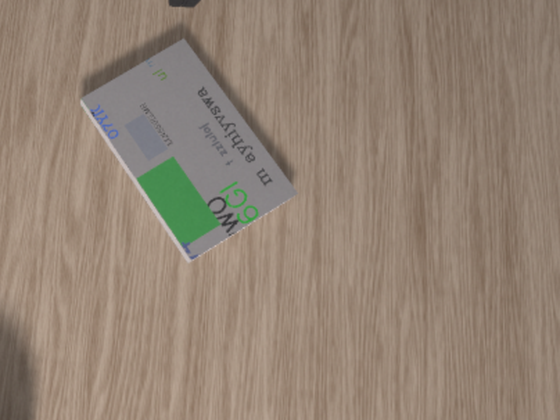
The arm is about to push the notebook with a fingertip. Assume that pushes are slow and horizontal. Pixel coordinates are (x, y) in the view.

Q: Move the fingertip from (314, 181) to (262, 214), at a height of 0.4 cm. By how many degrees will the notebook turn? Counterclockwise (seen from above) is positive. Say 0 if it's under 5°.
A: -18
